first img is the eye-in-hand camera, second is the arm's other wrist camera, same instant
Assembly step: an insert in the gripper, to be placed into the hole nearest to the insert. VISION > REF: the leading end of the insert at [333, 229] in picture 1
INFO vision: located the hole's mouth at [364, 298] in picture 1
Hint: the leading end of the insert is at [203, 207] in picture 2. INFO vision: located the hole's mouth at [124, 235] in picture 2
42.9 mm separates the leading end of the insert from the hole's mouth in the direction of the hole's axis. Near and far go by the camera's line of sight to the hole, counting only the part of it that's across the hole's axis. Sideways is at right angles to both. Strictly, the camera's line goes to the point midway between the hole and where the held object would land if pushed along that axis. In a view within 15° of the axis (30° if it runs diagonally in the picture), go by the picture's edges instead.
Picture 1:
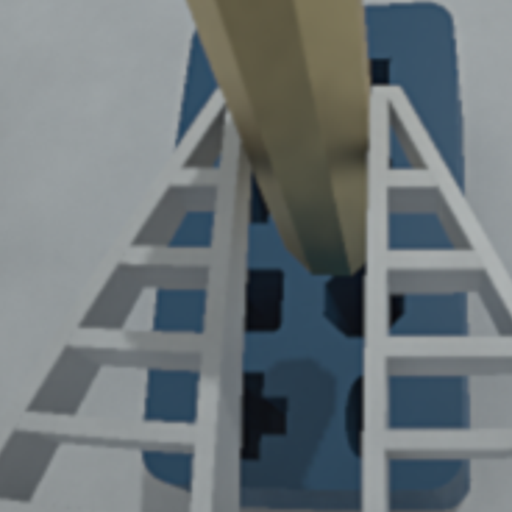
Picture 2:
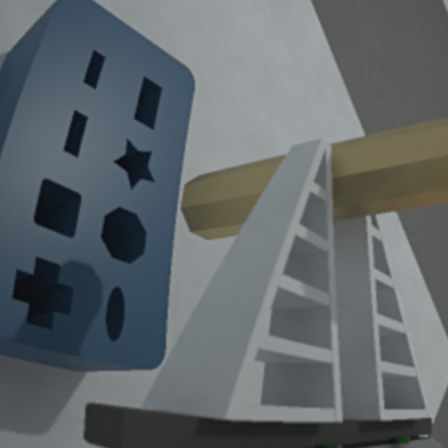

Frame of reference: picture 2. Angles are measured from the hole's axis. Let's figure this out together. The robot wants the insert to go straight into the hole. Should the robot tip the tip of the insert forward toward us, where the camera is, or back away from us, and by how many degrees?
Back away from us, 2 degrees.

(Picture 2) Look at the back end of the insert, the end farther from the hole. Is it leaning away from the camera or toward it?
Away

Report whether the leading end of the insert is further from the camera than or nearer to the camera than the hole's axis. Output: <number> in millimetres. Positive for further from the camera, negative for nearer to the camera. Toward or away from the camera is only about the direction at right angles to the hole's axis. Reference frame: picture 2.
0
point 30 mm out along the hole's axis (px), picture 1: [343, 252]
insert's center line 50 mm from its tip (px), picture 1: [305, 115]
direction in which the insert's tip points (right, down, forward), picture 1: [0.00, 0.43, 0.90]
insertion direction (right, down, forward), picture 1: [0.10, 0.50, 0.86]
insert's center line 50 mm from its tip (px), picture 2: [350, 178]
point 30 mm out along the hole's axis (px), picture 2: [176, 215]
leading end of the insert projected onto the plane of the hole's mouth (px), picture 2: [124, 236]
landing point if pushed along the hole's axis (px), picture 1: [364, 300]

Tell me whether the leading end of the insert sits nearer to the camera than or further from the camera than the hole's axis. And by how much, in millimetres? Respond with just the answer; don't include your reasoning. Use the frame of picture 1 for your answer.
0 mm
